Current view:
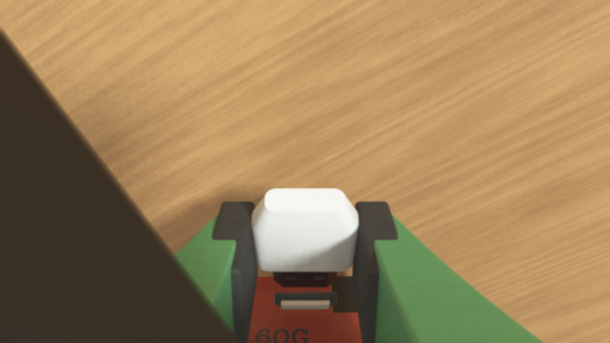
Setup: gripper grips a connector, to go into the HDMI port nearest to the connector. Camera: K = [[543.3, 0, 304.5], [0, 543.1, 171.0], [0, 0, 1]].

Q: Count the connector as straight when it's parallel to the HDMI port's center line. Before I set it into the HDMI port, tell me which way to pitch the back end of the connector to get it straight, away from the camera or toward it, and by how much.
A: Away from the camera by 16°
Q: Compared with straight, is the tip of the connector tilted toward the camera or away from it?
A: The tip is tilted 16° away from the camera.
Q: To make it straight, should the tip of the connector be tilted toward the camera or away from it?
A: The tip should be tilted 16° toward the camera.
